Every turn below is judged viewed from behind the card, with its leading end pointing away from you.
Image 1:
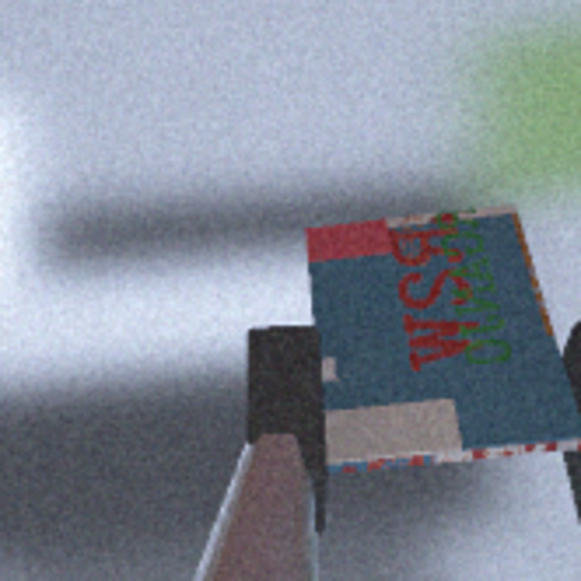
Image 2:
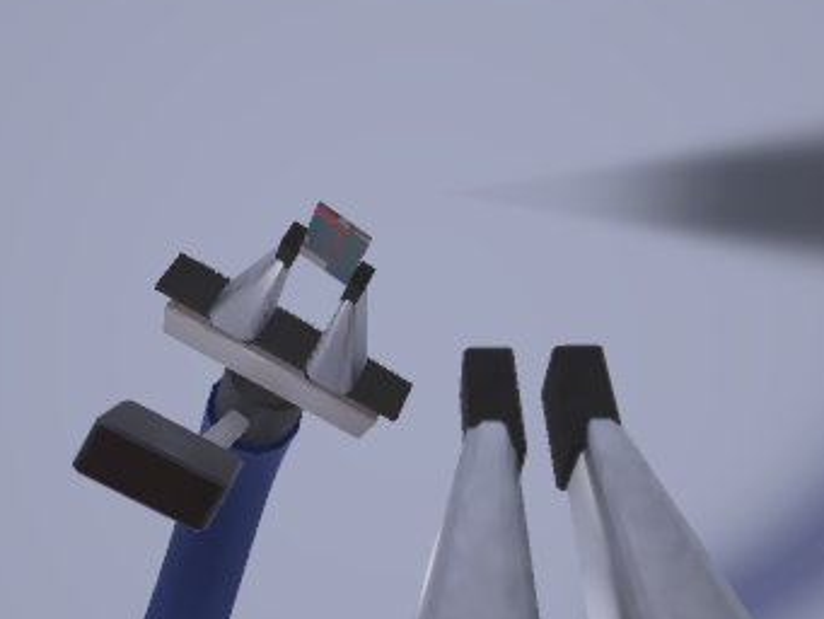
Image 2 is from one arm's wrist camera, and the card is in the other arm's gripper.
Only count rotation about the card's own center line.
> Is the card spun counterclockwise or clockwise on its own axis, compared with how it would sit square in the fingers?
Counterclockwise

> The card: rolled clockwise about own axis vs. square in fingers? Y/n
No

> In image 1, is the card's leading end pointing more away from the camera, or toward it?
Away
